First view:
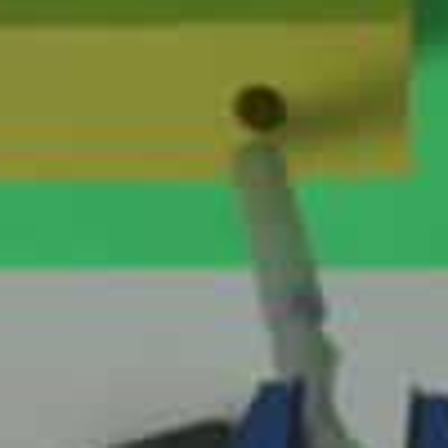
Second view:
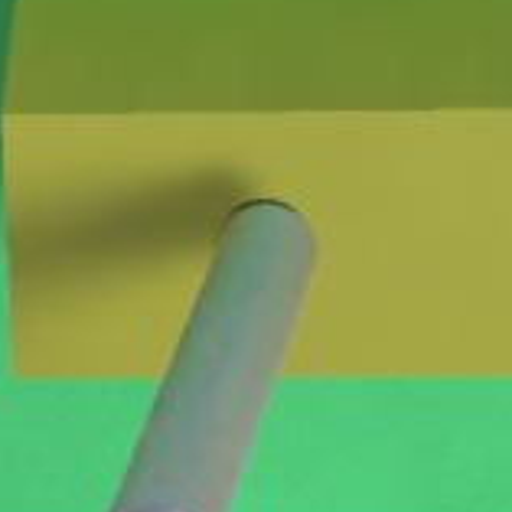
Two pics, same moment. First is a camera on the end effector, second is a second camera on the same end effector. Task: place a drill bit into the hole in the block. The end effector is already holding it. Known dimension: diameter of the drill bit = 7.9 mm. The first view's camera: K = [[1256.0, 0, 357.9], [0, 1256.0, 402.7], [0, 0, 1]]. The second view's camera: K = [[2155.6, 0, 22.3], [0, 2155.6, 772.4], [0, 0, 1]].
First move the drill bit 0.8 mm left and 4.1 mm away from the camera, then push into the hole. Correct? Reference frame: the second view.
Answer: No. Swing the drill bit's rear end 14° right, pivoting on its leading end. Then make that move, and push it straight in.
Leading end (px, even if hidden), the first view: [255, 160]
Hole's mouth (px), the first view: [260, 109]
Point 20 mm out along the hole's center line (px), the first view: [245, 179]
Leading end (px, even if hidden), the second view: [271, 243]
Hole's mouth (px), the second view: [262, 242]
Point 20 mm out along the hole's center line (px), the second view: [271, 366]
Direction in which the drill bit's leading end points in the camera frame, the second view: [0.27, -0.68, 0.68]
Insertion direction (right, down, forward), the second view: [0.05, -0.67, 0.74]
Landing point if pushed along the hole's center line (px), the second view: [268, 197]
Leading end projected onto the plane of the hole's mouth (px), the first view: [261, 134]
